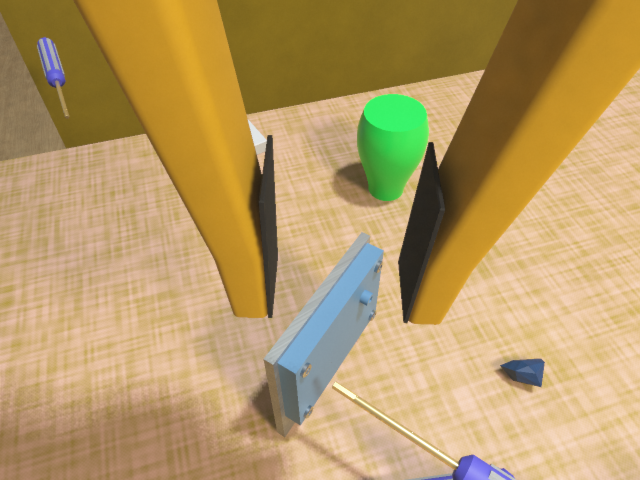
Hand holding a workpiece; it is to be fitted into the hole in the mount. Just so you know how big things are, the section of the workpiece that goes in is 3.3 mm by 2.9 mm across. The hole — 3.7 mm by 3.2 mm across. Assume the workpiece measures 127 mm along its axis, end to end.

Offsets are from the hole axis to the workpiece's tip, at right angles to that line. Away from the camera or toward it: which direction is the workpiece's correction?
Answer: Away from the camera.
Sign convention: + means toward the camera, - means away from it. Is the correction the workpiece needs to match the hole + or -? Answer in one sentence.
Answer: The correction is -.
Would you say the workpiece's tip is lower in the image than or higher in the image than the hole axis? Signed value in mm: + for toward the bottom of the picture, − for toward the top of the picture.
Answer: +38.7
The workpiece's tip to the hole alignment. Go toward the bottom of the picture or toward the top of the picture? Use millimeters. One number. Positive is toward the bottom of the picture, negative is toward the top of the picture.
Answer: -38.7
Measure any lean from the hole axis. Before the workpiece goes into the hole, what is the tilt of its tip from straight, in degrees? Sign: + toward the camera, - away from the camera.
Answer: +5°
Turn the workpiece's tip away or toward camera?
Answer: away
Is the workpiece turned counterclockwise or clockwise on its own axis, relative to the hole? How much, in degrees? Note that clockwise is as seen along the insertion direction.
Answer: Unclear from this view: probably between 42 degrees clockwise and 13 degrees counterclockwise. I'd look again from closer, or from another side.
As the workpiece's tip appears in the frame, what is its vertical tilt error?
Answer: Tip tilted up
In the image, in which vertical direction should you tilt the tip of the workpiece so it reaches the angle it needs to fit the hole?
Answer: Down
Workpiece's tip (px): [333, 384]
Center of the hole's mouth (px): [370, 299]
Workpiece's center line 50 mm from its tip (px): [445, 458]
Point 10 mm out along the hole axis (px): [390, 309]
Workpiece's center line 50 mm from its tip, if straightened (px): [449, 452]
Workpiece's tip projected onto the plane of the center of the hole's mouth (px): [318, 375]
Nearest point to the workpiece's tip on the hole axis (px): [384, 306]
